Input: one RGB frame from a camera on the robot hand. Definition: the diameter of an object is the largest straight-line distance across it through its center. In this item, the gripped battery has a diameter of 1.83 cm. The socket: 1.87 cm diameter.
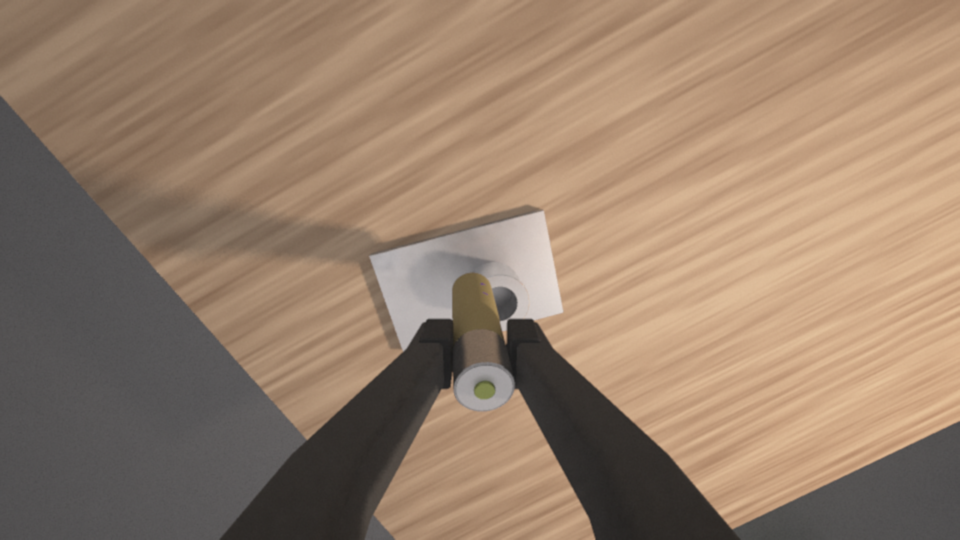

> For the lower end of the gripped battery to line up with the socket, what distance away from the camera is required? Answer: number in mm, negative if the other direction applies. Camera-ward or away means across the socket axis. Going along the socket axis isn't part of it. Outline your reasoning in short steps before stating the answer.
Tip at (471, 290), socket at (499, 304)
Gap along the axis ≈ 10.4 mm
Pushed straight in, it lands at (470, 283)
Its miss has a component of 28.4 px nearer to the camera
Scale that way ≈ 1.89 px/mm
Offset = 28.4 / 1.89 = 15.0 mm
So: 15.0
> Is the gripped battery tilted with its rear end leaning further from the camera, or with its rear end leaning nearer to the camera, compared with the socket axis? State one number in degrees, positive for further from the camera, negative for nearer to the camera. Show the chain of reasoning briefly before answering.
If it were straight, the gripped battery would be seen about 20° from end-on
It's seen about 26° from end-on
Its rear end leans 26 - 20 = 6° further from the camera, so its tip points nearer to the camera
So: 6
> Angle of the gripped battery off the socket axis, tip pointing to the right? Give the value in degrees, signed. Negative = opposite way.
2
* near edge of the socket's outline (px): (494, 287)
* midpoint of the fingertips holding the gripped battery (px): (479, 341)
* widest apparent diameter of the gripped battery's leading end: 40 px
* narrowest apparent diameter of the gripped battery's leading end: 35 px
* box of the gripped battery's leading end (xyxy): [452, 272, 491, 307]
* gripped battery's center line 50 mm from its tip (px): (480, 357)
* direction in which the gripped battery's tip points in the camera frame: [-0.08, -0.39, 0.92]
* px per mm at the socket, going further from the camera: 1.8
